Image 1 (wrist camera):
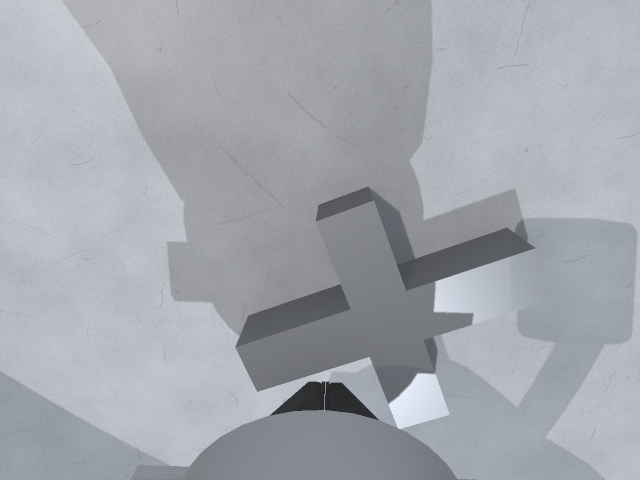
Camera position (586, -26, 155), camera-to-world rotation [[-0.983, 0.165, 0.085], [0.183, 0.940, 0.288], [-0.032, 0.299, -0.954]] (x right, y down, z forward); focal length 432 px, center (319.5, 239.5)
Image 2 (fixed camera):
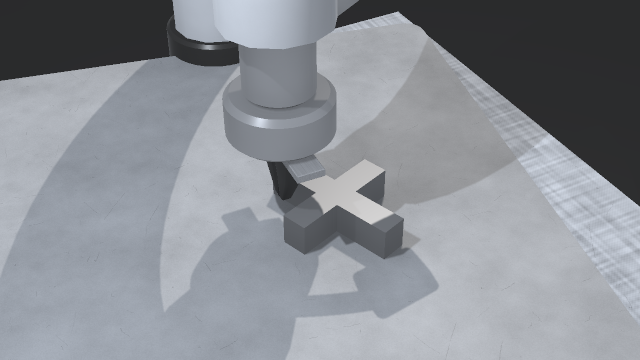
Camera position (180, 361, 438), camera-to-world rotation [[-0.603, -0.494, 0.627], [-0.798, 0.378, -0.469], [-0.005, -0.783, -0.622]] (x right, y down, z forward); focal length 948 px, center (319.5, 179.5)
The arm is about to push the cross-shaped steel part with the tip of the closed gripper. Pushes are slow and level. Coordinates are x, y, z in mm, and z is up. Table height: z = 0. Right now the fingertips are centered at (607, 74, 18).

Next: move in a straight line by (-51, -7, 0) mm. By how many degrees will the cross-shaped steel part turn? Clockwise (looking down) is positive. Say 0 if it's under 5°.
-39

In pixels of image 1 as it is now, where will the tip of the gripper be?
(460, 354)

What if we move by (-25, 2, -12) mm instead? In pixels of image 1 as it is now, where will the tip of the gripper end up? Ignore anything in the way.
(387, 366)
